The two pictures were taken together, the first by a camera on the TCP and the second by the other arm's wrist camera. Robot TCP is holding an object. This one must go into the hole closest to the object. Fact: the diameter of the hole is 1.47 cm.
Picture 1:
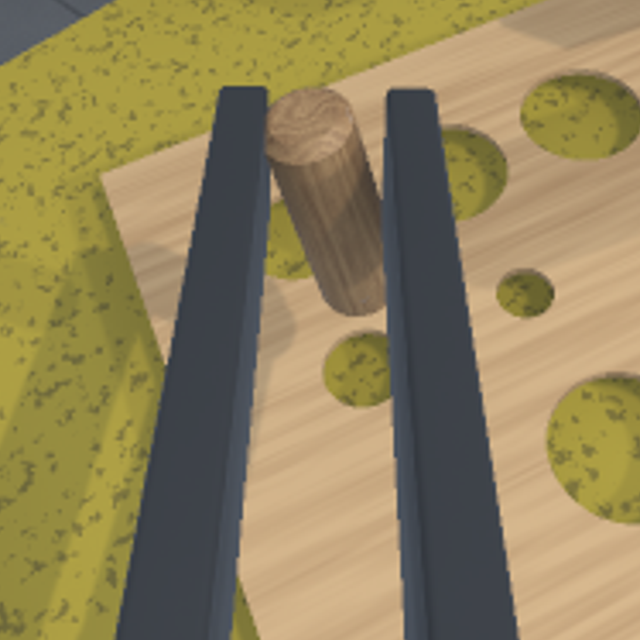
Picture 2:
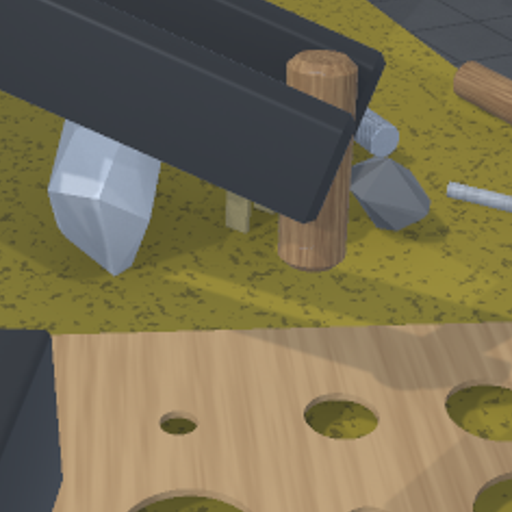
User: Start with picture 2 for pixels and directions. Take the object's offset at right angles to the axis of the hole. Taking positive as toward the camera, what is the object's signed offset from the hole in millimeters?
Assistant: +2 mm
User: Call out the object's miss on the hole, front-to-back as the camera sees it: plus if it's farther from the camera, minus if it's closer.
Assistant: -2 mm
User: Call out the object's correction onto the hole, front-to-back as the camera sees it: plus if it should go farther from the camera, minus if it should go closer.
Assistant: +2 mm
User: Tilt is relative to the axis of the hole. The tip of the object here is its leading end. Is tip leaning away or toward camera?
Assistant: toward
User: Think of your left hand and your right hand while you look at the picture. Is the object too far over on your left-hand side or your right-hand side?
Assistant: It's too far over on the left-hand side.
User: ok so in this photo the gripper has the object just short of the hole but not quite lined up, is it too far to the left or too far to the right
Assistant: too far to the left
